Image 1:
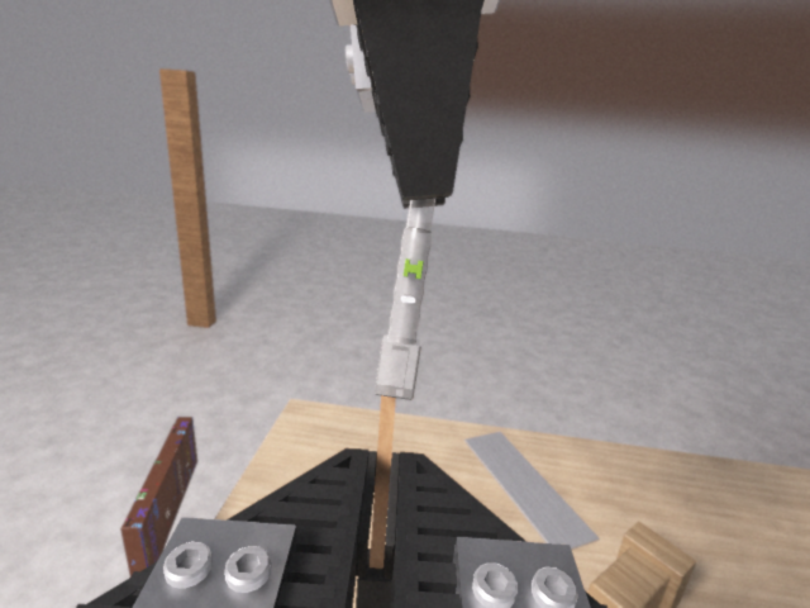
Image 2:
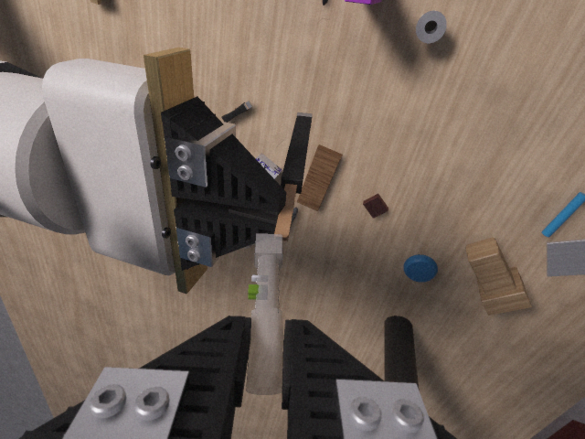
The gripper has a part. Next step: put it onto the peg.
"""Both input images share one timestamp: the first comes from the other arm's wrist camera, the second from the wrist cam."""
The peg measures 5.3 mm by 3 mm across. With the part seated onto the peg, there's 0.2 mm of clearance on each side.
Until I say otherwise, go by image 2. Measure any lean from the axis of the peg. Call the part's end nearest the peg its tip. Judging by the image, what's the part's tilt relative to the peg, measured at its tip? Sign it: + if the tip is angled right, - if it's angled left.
-7.8°

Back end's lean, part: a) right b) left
a

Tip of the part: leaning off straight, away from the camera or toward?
Toward

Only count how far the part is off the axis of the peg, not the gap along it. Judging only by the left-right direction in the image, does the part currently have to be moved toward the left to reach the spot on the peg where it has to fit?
No

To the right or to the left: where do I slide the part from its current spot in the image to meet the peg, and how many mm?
To the right, 4.1 mm

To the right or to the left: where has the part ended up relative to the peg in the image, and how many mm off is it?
To the left, 4.1 mm

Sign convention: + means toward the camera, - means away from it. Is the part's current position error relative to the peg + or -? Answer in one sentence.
The error is -.

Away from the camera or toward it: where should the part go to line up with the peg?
Toward it

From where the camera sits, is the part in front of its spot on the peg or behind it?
behind
